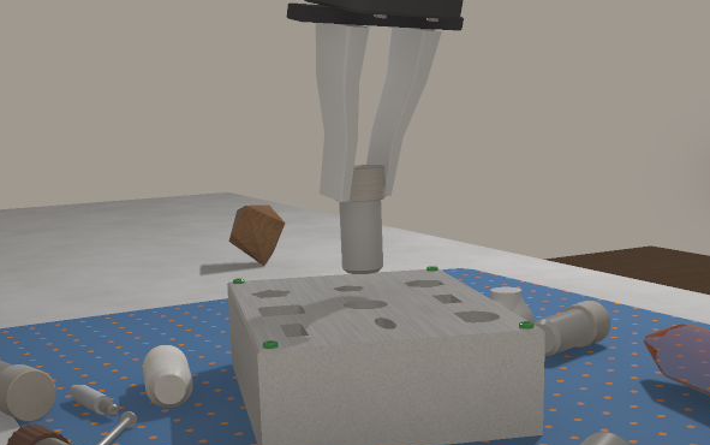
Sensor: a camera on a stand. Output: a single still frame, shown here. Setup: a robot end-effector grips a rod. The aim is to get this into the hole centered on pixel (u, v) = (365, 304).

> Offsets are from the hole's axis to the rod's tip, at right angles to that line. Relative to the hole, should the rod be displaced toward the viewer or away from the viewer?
Toward the viewer
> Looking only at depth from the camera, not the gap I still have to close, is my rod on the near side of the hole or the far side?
It's on the far side.
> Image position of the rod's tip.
(362, 271)
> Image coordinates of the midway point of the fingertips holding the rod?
(355, 194)
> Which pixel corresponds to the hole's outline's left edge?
(343, 305)
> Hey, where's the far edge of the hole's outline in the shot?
(365, 299)
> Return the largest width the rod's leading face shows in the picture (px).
32 px
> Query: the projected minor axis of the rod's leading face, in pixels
6 px
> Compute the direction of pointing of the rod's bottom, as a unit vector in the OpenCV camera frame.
[0.05, 0.97, 0.25]
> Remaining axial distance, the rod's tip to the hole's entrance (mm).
11.3 mm
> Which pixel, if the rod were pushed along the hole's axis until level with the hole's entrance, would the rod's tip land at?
(363, 295)
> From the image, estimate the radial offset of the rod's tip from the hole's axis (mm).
20.1 mm
